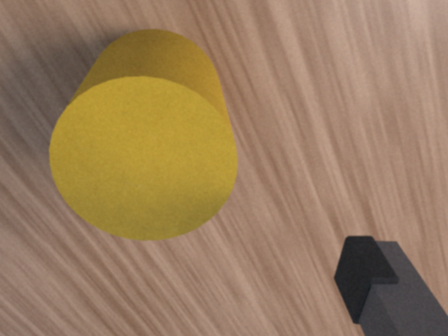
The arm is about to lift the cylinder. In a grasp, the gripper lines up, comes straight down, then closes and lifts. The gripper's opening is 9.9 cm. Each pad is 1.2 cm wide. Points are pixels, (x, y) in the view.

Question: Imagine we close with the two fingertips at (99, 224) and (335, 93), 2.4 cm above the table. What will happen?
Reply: It slips out as the fingers close.
